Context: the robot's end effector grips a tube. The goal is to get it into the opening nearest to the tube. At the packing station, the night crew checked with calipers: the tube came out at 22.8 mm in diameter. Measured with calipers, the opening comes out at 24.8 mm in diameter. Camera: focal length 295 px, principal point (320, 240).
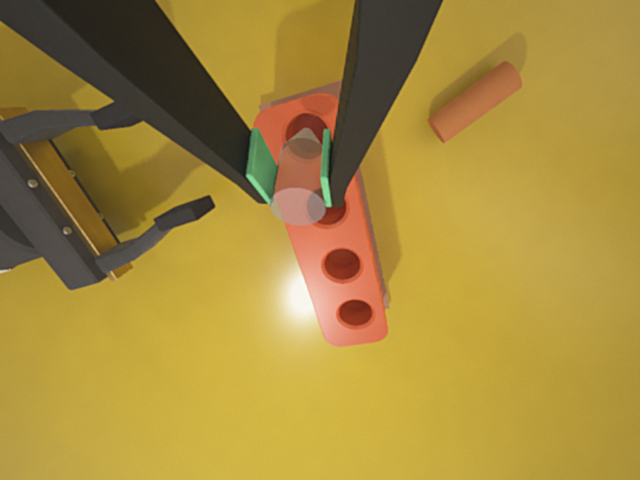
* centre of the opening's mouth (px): (306, 137)
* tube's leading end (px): (306, 132)
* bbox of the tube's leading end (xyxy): [301, 127, 312, 137]
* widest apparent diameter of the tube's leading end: 11 px
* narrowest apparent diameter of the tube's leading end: 10 px
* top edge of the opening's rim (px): (306, 113)
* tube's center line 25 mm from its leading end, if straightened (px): (299, 139)
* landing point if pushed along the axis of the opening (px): (309, 130)

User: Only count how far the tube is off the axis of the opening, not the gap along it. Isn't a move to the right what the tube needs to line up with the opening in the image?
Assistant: No

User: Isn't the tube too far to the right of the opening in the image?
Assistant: Yes

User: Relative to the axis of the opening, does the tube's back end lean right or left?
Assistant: right

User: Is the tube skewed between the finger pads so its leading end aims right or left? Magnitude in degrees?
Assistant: 3° left

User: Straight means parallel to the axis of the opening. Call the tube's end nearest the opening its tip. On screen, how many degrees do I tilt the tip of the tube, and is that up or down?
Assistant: 27°, down

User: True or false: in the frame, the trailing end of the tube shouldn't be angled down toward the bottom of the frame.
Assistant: True

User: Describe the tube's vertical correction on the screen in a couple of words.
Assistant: Move it down
